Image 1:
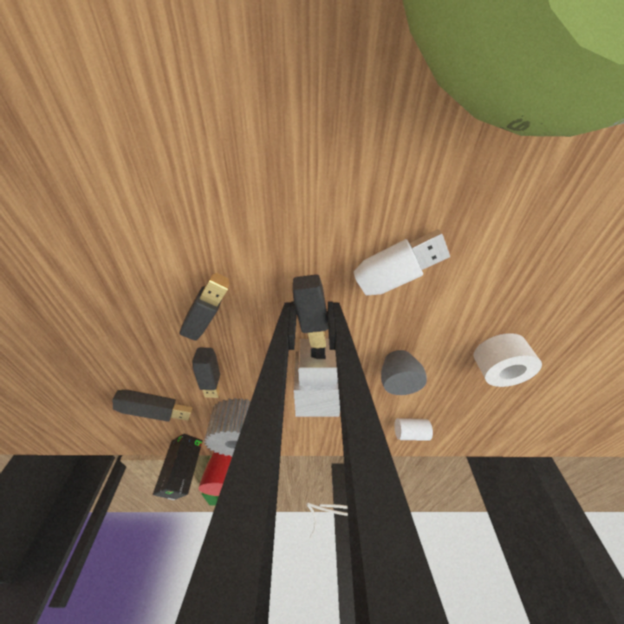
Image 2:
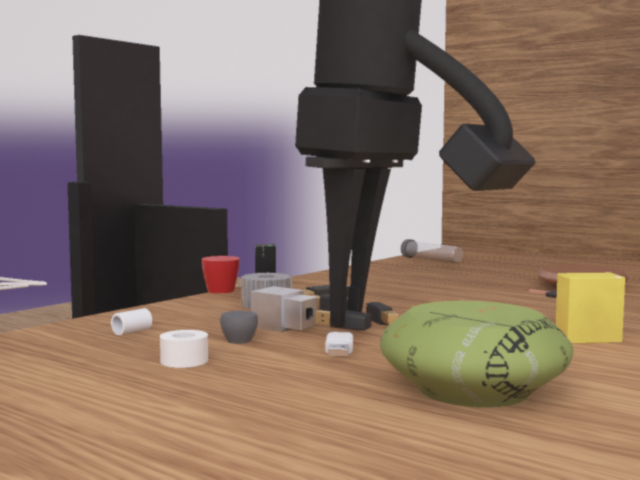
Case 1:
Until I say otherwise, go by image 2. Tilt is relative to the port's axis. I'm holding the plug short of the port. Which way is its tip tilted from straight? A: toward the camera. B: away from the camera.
A

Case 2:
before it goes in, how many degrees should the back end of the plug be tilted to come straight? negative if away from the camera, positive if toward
+9°

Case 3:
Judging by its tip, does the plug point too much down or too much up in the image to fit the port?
down

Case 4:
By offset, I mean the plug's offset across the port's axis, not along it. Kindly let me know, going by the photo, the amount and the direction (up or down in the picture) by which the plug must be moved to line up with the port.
Up, 1.1 mm

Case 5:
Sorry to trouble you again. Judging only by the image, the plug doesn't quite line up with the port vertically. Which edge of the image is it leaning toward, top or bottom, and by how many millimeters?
Bottom, 1.1 mm
